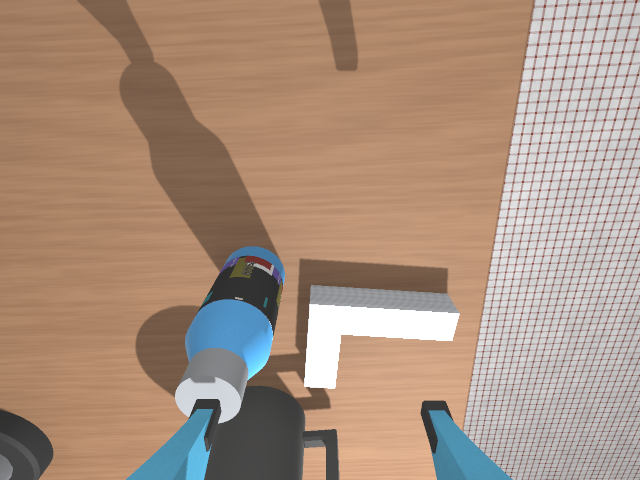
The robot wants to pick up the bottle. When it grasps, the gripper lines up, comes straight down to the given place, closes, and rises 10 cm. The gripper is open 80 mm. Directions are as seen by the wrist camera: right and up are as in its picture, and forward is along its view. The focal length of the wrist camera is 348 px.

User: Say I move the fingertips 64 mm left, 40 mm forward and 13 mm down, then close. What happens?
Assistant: A finger catches its edge, and pushes it aside.

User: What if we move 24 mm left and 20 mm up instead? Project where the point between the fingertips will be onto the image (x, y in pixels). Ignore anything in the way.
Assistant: (260, 356)

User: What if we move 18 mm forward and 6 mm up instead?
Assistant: (320, 373)

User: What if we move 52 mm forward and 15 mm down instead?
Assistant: (320, 388)

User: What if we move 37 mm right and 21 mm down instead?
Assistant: (413, 458)

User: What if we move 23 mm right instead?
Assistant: (378, 406)

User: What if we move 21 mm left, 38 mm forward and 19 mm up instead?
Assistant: (280, 332)

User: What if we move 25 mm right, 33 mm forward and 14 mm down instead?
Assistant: (371, 401)
